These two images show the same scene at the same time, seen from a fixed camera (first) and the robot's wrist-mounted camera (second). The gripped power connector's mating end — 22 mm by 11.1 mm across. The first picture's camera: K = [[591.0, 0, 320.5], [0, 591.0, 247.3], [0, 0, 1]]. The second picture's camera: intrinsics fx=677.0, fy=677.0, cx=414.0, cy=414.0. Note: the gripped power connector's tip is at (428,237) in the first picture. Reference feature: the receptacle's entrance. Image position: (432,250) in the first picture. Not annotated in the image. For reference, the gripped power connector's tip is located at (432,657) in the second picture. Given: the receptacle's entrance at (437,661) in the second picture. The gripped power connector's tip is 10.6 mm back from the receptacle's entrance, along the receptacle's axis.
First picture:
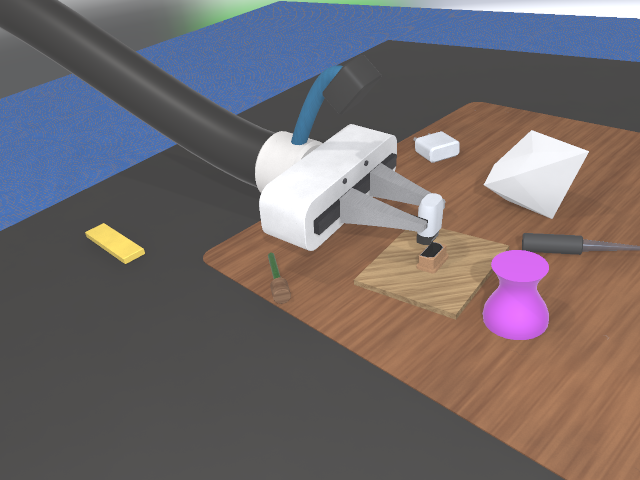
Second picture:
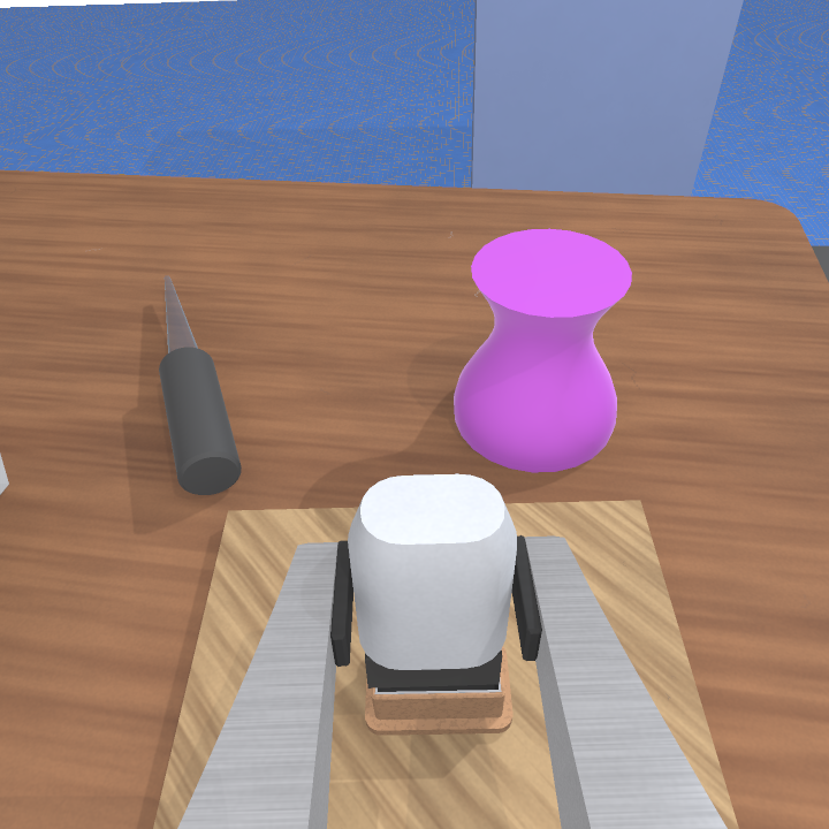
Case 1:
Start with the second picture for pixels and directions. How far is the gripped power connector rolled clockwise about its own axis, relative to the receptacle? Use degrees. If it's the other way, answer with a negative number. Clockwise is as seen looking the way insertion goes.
-1
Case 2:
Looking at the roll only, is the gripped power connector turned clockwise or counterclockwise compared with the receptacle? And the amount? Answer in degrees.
Counterclockwise, 1°
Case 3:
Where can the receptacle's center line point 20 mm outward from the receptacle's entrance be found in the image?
(435,608)
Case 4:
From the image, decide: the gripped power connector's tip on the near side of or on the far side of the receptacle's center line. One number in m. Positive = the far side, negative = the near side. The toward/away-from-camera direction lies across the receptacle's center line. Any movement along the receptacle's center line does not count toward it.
-0.0042
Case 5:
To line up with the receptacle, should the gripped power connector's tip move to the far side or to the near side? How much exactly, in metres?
Far side, 0.0042 m
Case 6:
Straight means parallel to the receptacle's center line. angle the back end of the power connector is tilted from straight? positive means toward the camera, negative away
-6°
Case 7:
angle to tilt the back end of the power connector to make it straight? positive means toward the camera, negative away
+6°
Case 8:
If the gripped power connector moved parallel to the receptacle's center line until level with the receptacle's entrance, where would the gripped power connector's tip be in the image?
(433,683)
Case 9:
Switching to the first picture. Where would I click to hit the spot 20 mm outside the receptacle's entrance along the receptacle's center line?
(432,230)
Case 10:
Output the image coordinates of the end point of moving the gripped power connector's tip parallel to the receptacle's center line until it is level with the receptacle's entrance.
(428,248)
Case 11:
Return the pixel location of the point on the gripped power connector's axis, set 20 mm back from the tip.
(430,218)
